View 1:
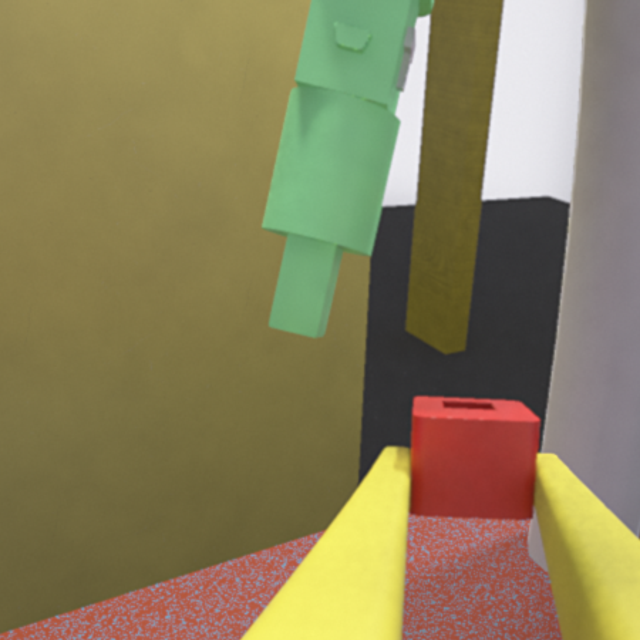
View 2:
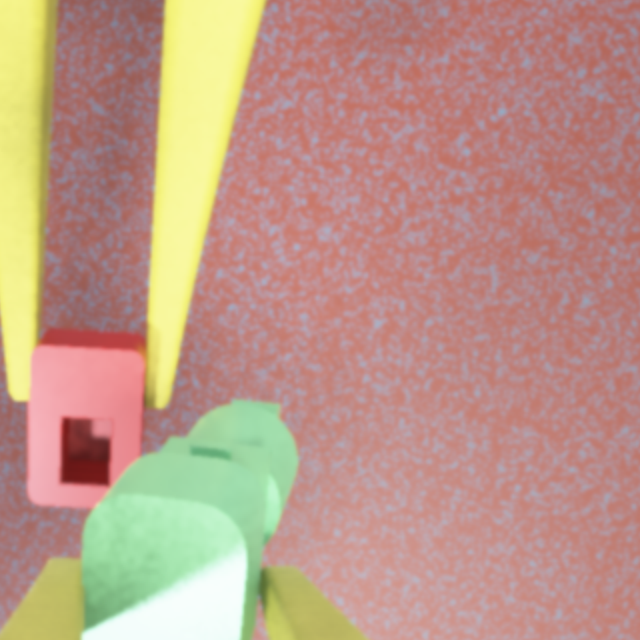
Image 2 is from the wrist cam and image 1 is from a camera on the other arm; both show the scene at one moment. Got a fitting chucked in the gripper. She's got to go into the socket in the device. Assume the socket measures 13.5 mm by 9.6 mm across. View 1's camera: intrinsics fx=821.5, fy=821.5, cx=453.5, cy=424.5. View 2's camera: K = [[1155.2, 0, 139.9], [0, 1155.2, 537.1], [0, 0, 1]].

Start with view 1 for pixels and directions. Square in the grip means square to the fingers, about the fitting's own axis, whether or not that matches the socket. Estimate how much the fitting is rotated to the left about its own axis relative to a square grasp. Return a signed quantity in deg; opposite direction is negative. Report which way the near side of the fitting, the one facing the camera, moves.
0
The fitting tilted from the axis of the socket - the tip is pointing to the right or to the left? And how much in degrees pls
11° left
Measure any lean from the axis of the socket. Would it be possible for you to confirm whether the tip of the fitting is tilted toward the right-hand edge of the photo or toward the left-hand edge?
It is tilted toward the left-hand edge.
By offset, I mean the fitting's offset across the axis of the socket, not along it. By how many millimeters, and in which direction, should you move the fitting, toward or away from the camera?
8 mm away from the camera
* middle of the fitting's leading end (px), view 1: (297, 332)
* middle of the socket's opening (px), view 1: (468, 405)
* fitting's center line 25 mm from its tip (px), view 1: (328, 189)
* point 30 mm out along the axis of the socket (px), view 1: (477, 244)
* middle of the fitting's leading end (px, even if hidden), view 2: (254, 433)
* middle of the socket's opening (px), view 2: (85, 452)
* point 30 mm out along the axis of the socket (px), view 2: (69, 504)
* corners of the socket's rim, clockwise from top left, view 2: (61, 417), (112, 420), (109, 486), (60, 483)
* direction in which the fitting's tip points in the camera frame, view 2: [0.24, -0.36, 0.90]
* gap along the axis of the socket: 13 mm
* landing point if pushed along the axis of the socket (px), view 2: (251, 414)
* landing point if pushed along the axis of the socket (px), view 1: (295, 402)
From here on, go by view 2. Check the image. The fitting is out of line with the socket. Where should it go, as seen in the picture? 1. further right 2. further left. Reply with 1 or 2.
2
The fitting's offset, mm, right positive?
31 mm
